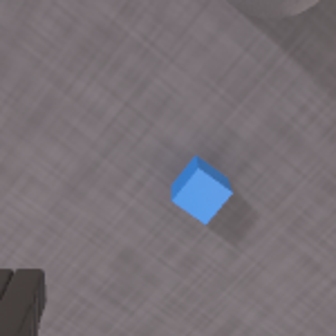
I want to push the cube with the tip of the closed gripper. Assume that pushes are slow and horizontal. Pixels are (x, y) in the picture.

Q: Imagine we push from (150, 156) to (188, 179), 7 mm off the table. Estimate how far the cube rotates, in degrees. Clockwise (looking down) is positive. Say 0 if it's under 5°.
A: 0
